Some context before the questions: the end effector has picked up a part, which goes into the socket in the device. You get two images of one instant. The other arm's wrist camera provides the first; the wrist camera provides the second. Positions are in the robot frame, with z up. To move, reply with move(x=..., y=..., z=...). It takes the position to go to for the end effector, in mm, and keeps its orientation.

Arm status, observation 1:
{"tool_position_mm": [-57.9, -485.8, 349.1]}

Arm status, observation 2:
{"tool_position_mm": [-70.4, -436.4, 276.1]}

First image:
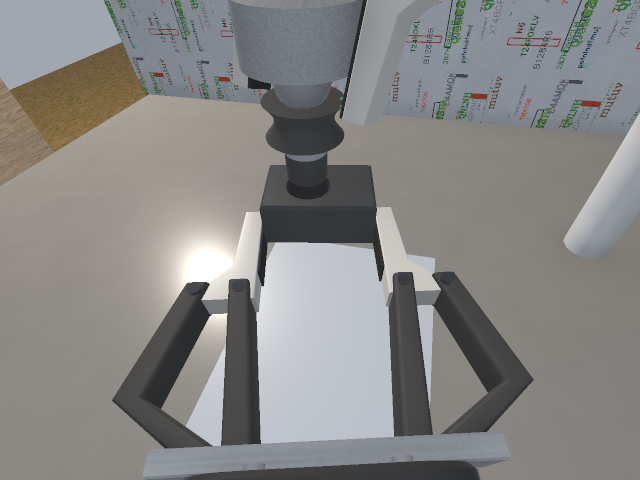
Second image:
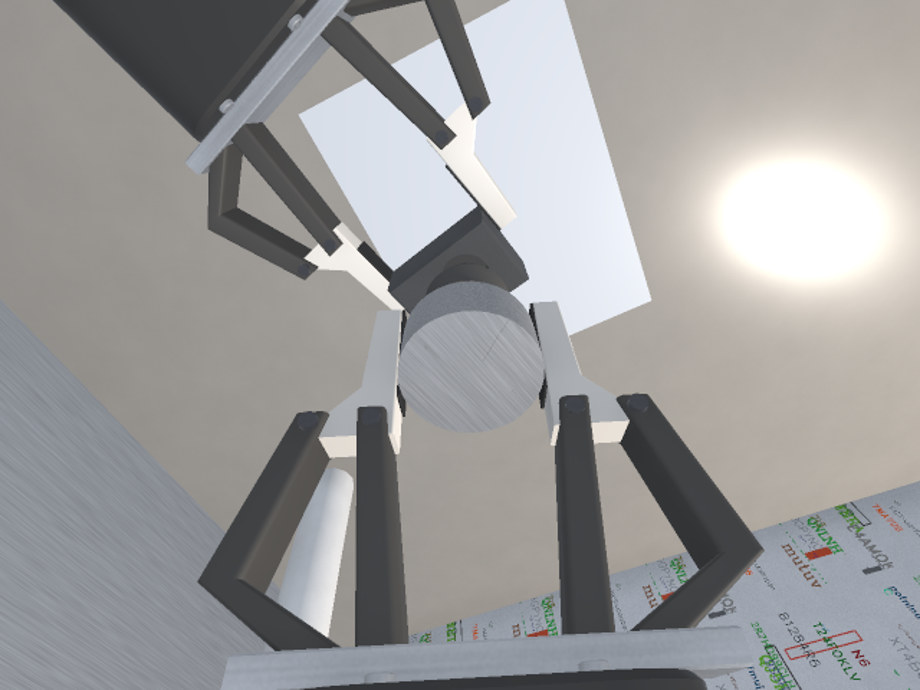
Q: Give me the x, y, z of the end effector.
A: [-70.4, -436.4, 276.1]

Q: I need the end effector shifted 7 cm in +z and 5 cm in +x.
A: move(x=-20.4, y=-436.4, z=346.1)

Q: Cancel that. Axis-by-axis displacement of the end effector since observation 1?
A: [-12.5, 49.4, -73.0]
